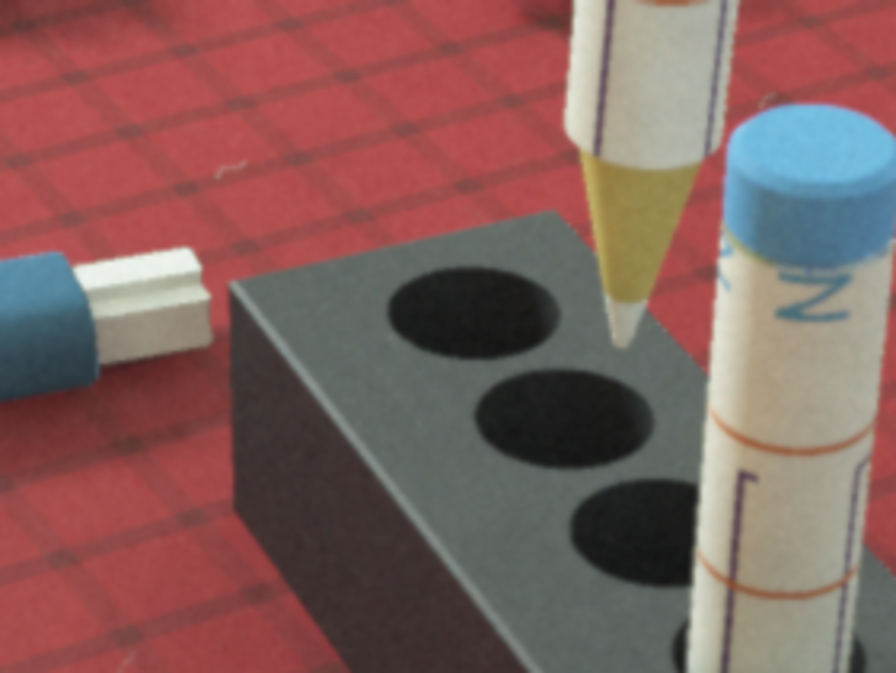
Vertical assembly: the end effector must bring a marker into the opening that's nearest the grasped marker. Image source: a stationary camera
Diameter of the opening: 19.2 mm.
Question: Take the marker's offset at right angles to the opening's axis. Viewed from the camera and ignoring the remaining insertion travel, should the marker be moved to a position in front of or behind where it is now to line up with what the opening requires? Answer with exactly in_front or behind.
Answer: behind
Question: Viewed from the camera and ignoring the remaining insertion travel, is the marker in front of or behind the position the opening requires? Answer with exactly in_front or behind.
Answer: in_front
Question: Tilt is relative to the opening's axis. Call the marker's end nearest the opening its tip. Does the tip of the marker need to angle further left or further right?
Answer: Further right
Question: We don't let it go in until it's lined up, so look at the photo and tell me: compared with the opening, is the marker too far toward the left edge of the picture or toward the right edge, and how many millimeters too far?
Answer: Toward the right edge, 6 mm
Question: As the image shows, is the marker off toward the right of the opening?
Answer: Yes
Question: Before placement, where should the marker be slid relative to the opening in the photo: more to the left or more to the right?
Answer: It should be slid more to the left.
